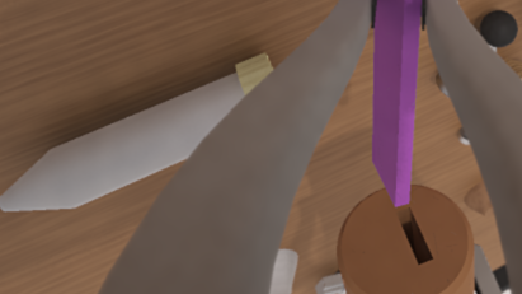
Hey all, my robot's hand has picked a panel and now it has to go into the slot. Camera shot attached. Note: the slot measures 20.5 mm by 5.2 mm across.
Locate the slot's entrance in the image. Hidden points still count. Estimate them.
(413, 234)

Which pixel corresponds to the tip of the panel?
(389, 181)

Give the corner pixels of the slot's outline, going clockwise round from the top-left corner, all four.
(395, 212), (409, 206), (433, 258), (418, 265)

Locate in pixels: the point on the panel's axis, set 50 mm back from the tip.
(395, 33)

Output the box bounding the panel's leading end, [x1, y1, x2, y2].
[372, 158, 409, 207]

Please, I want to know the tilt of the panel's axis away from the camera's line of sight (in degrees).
45°

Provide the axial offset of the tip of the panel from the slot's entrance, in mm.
29.4 mm

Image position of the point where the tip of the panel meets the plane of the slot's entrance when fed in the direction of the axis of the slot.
(398, 237)

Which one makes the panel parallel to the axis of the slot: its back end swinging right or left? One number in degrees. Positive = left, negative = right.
8

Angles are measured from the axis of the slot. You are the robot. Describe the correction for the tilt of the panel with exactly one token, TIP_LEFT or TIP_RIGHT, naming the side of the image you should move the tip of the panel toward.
TIP_RIGHT

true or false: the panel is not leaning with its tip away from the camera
true

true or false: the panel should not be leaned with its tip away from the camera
false
